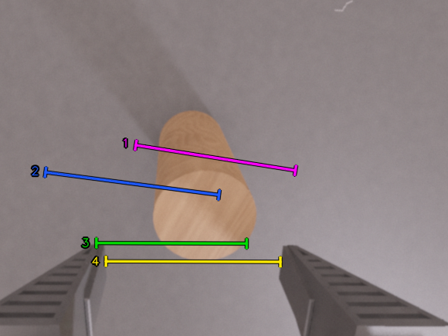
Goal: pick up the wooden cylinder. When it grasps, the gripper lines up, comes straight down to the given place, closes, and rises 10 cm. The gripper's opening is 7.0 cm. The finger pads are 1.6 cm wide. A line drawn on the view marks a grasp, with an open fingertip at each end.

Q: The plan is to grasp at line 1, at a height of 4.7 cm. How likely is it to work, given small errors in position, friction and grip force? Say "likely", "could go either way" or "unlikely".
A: likely
